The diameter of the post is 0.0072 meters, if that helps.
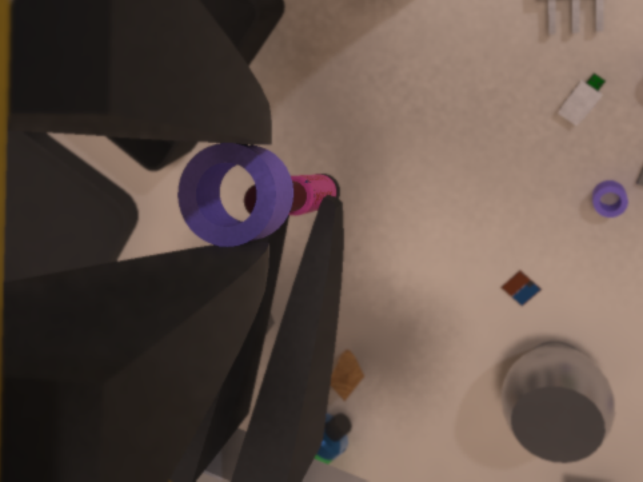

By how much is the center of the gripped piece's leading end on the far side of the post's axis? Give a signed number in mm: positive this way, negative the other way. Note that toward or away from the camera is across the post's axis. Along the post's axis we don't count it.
-0.3
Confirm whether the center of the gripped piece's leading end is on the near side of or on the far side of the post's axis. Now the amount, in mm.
Near side, 0.3 mm
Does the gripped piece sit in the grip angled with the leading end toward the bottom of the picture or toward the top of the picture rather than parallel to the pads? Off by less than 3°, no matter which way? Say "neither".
neither
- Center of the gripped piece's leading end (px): (247,192)
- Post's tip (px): (258,201)
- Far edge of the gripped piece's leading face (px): (203,198)
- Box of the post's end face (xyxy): [246, 188, 271, 214]
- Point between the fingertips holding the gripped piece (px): (255,193)
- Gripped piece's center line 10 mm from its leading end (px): (227,194)
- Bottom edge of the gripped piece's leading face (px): (253,239)
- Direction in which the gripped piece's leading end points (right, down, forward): [0.16, 0.01, 0.99]
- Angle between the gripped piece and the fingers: 0°
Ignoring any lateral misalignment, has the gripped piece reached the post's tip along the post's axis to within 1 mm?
No
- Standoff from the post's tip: 6.3 mm
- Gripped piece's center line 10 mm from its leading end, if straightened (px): (227,194)
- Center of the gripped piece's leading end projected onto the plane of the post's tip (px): (259,191)
